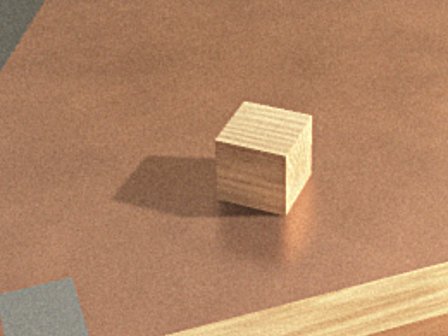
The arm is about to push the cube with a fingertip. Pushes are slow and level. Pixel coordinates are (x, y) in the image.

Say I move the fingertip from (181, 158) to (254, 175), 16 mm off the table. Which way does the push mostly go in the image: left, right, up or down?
right

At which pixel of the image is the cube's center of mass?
(264, 157)

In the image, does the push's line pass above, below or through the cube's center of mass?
Below it

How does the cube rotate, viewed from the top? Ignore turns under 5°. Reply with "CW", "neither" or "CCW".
CCW
